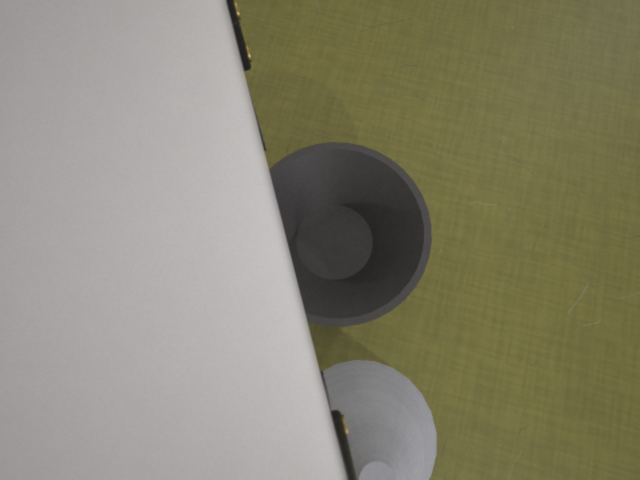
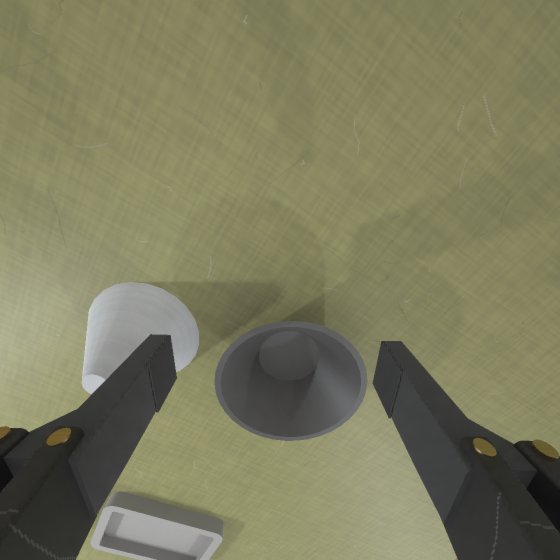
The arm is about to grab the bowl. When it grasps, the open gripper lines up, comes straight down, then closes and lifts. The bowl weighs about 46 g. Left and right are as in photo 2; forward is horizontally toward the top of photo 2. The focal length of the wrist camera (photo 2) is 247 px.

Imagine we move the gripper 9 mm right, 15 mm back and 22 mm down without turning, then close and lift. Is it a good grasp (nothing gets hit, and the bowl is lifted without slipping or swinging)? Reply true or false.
true

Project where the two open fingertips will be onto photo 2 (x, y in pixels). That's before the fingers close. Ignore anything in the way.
(209, 353) and (374, 358)

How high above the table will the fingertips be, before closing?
28 mm
